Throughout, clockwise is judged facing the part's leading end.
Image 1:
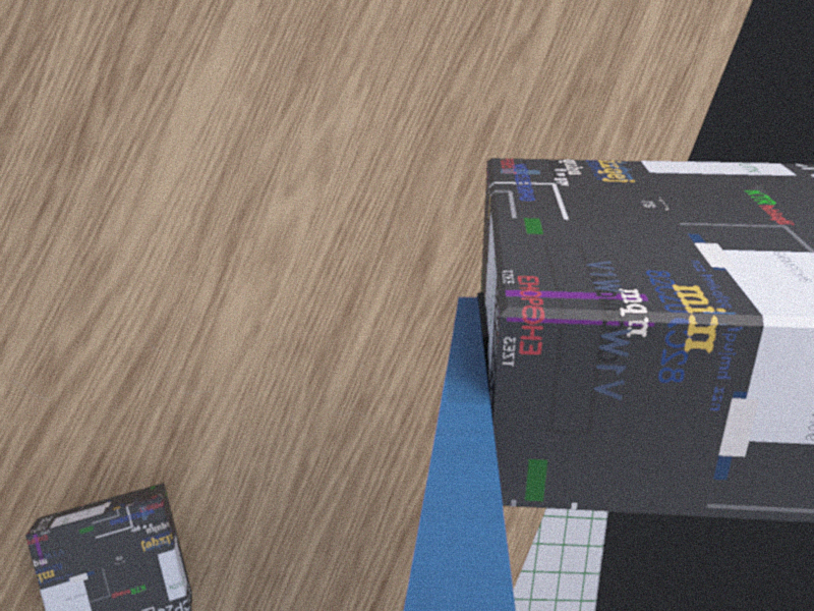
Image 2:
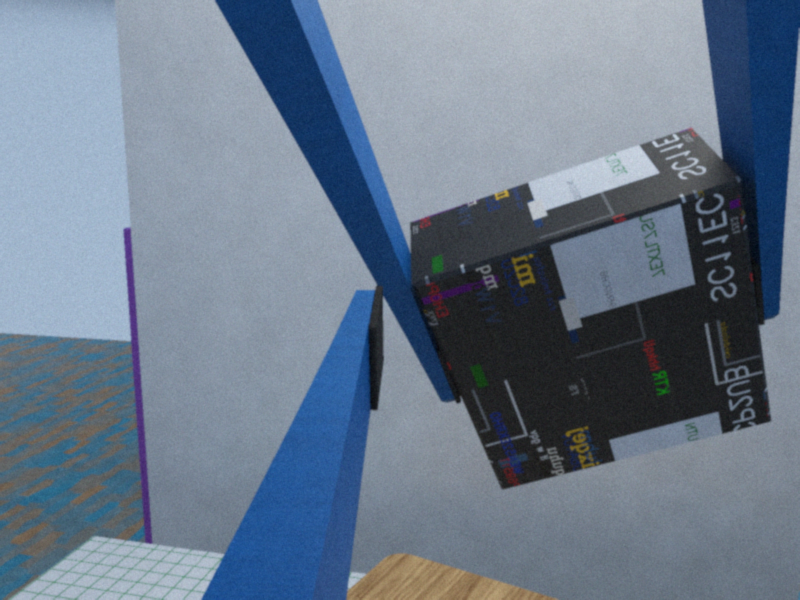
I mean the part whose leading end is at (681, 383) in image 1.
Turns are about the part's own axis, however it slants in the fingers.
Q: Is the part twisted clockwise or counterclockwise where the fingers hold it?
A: Counterclockwise
